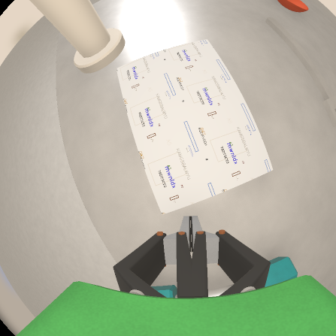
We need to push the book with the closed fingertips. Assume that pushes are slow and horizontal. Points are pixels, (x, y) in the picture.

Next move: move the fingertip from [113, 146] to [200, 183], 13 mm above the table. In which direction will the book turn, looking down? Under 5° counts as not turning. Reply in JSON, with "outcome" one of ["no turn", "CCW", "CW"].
{"outcome": "CCW"}
